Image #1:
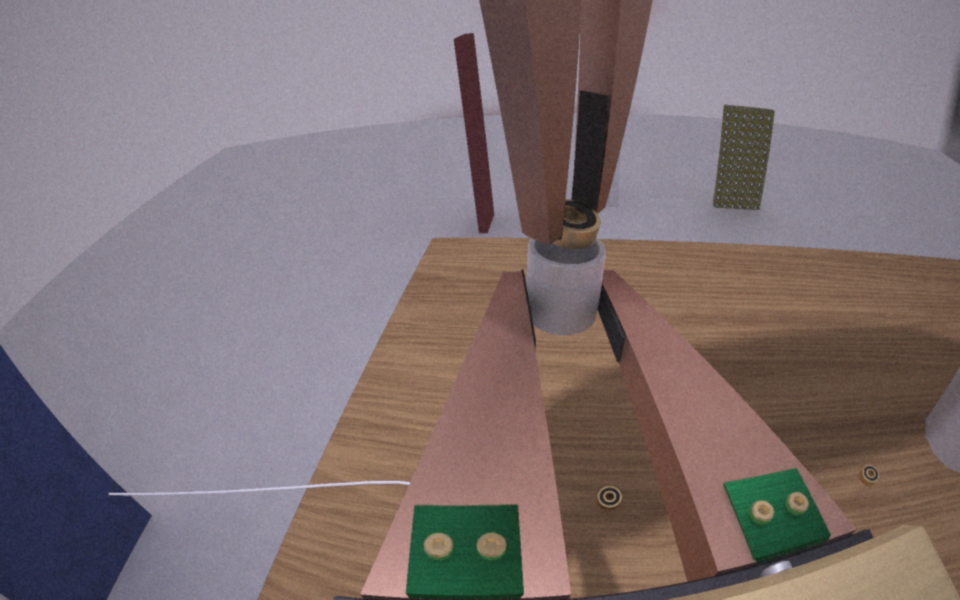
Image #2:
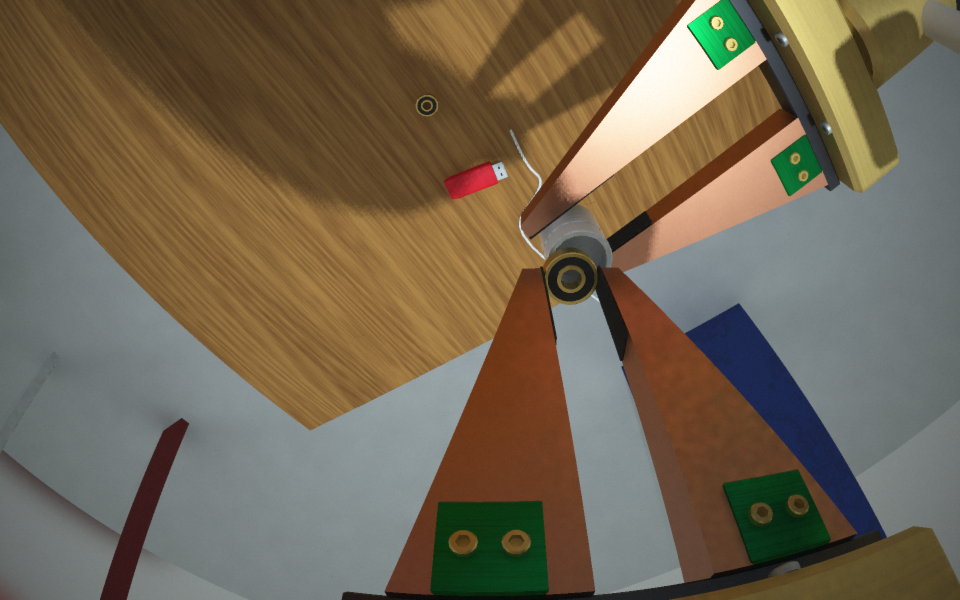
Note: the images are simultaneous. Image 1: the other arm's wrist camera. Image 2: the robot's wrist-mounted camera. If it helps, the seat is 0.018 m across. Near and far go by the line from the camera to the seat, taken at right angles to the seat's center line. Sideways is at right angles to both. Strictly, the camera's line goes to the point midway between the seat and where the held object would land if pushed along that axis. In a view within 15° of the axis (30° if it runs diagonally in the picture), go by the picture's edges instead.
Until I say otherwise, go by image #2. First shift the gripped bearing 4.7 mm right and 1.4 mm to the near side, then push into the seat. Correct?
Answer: Not yet. Tilt the gripped bearing's tail end 3° left and 10° to the far side, pivoting on its leading end. Then make that move, and slide it straight in.
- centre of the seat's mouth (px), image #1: [567, 246]
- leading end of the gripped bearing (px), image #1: [566, 230]
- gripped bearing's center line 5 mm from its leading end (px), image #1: [570, 216]
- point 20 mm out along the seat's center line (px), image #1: [572, 179]
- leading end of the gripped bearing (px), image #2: [568, 273]
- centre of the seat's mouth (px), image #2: [579, 261]
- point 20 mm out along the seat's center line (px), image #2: [592, 294]
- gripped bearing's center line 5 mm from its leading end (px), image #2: [570, 278]
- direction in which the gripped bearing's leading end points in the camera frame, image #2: [0.03, -0.38, 0.92]
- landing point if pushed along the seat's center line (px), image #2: [567, 269]
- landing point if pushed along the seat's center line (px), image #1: [566, 237]
